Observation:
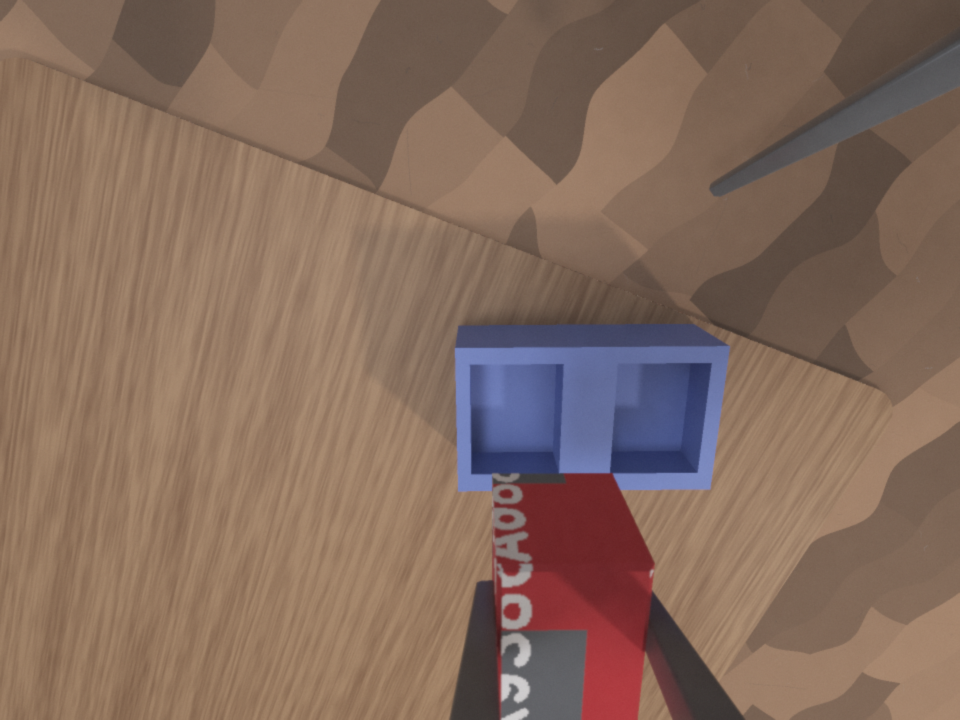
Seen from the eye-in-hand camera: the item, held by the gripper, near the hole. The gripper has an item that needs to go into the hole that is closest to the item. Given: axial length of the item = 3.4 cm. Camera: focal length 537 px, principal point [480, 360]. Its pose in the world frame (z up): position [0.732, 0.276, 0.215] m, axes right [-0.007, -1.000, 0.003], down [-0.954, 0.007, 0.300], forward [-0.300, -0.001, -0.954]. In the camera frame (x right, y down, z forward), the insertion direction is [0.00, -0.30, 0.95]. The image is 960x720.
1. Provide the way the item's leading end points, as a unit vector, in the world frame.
[0.00, 0.00, -1.00]
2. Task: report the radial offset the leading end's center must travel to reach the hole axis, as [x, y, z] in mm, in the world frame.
[1.8, 3.6, 0.0]
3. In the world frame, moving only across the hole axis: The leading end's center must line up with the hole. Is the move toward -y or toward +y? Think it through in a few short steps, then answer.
Move to the right ≈ -3.2 mm, along [0.18, -0.98, 0.00]
Move away from the viewer ≈ -2.4 mm, along [-0.98, -0.18, 0.00]
y: -3.2 × -0.98 + -2.4 × -0.18 = 3.6 mm
So: +y
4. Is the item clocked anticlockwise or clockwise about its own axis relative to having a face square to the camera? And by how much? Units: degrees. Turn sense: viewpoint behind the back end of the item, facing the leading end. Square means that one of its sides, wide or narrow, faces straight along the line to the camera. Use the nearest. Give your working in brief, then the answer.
Across its leading end, its midline runs from [495, 541] to [602, 540]
Square to the camera, that would run from [497, 550] to [601, 531]
So it's rolled about 11° clockwise
So: 11° clockwise
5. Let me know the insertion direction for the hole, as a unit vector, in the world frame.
[0.00, 0.00, -1.00]
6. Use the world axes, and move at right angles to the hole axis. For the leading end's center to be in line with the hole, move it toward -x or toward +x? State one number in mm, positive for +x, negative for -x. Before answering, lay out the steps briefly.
Move to the right ≈ -3.2 mm, along [0.18, -0.98, 0.00]
Move away from the viewer ≈ -2.4 mm, along [-0.98, -0.18, 0.00]
x: -3.2 × 0.18 + -2.4 × -0.98 = 1.8 mm
So: 1.8
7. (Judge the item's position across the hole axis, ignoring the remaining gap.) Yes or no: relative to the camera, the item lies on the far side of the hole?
Yes
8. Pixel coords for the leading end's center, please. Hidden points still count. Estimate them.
[549, 540]
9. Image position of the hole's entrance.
[515, 421]
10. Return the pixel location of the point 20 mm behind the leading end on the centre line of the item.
[560, 599]
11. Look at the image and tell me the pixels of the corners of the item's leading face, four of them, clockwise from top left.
[496, 475], [606, 474], [597, 601], [495, 601]
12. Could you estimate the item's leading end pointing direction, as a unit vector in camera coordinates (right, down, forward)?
[0.00, -0.30, 0.95]
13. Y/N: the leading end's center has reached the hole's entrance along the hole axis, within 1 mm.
No
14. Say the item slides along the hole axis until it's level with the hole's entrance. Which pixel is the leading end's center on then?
[525, 425]
